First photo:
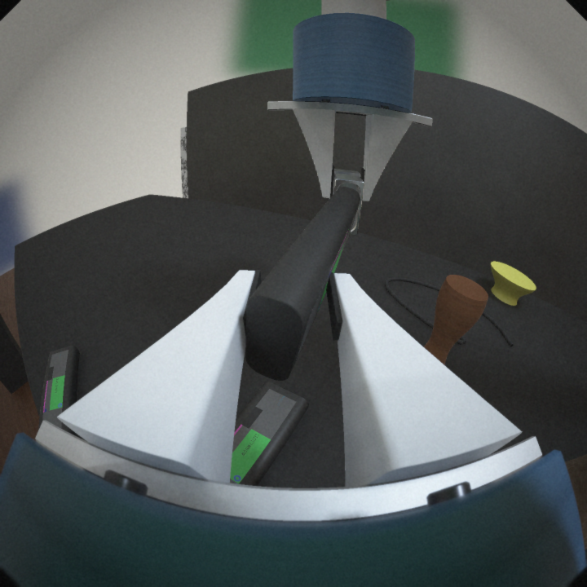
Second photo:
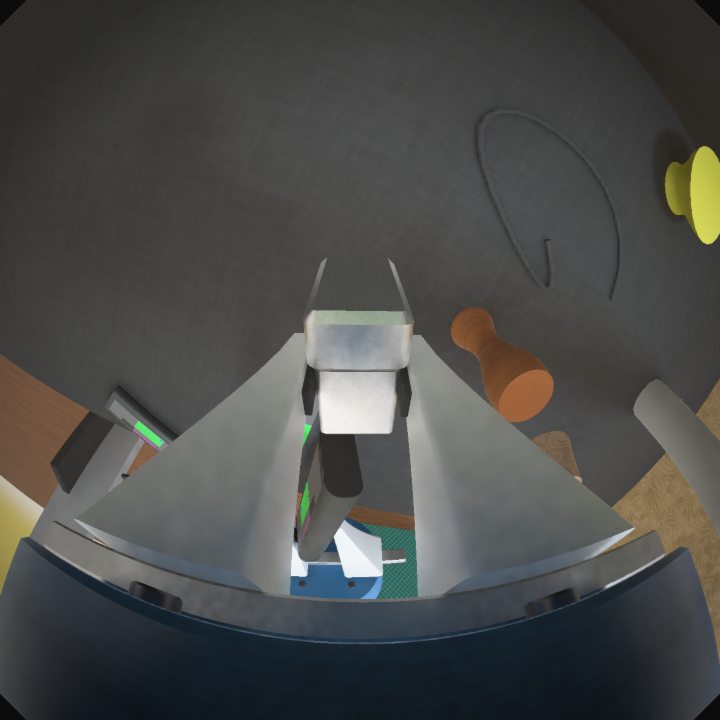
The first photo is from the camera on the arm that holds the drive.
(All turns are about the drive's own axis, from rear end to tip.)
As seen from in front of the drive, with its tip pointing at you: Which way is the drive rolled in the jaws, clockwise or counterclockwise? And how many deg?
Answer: counterclockwise, 8.0°
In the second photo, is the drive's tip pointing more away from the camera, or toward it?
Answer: toward
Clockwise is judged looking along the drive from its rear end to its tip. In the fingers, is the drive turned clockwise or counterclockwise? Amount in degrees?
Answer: clockwise, 8.0°
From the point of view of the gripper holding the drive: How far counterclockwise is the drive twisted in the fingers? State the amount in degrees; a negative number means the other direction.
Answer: -8.0
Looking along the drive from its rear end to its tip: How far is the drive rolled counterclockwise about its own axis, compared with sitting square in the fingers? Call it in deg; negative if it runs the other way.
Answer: -8.0
